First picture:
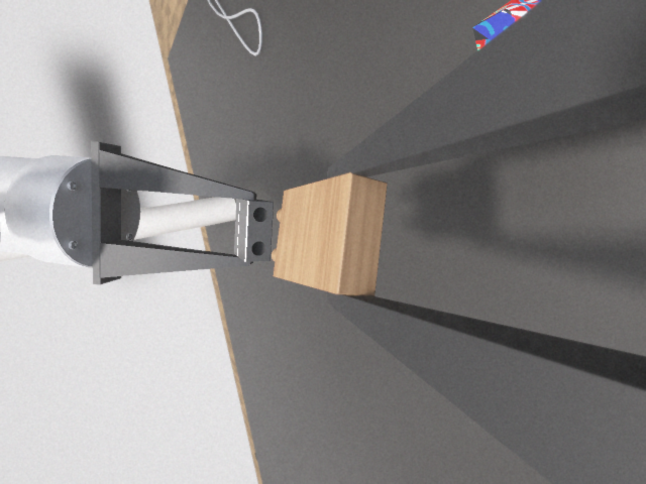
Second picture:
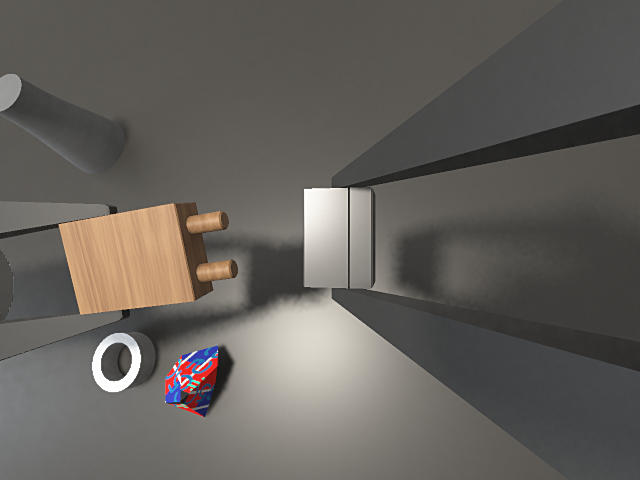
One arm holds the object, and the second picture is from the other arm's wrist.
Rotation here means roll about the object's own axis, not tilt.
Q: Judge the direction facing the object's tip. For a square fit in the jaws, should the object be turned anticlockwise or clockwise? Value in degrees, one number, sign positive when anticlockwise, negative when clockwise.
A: -7
